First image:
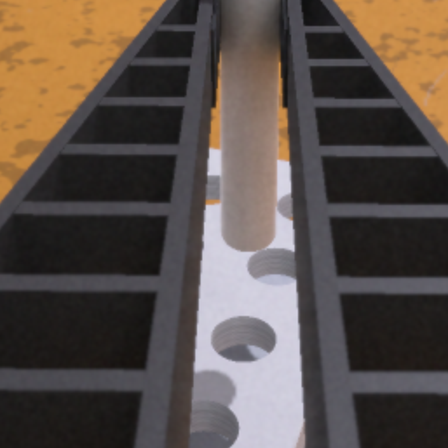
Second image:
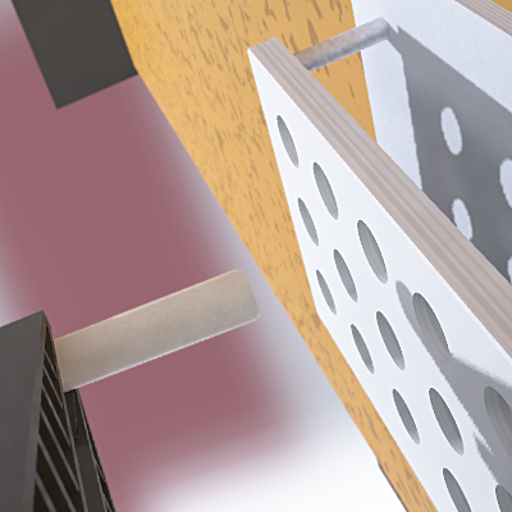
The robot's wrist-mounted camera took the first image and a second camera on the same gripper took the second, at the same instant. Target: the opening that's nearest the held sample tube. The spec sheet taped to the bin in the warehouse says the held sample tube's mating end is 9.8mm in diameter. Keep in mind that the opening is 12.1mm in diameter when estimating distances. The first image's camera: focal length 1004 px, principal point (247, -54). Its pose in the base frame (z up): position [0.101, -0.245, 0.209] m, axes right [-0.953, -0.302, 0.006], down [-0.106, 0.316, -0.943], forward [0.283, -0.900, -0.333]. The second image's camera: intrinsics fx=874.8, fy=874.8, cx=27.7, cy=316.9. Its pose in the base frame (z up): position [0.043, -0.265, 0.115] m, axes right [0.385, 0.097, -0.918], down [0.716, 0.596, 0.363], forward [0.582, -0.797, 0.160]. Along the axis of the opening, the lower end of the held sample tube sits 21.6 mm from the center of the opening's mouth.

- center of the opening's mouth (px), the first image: (243, 338)
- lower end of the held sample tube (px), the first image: (248, 236)
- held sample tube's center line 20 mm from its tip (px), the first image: (249, 137)
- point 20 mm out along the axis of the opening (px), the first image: (244, 246)
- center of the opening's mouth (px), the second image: (372, 252)
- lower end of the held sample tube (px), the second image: (250, 292)
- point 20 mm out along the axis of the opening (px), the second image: (261, 294)
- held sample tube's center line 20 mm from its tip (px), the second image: (144, 333)
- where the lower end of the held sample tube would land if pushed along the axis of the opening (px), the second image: (369, 247)
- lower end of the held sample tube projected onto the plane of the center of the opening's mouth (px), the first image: (247, 336)

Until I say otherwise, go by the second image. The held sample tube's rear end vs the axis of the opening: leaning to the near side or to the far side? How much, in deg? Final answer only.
0.0 degrees

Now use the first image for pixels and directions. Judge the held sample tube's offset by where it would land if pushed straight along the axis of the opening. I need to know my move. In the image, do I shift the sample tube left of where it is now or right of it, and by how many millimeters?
Left of it, 0.8 mm

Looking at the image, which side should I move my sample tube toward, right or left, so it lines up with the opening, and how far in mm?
Left, 0.8 mm

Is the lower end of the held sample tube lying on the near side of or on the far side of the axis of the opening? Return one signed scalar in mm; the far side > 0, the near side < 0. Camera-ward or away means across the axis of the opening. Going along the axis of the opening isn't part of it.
+0.6
